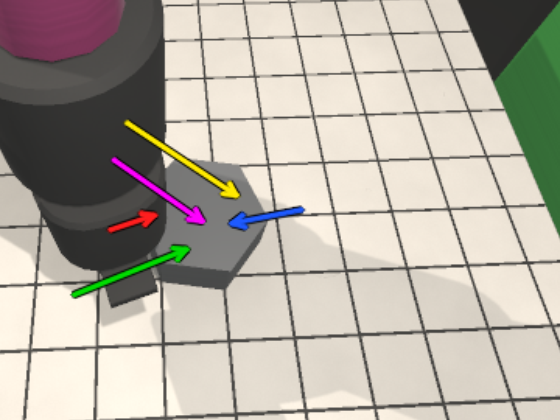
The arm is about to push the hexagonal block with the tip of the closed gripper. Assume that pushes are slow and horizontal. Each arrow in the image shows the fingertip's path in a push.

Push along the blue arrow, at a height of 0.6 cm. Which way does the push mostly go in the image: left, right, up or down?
left

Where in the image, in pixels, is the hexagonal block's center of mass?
(200, 223)

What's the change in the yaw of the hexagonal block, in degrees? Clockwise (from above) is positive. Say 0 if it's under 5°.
0
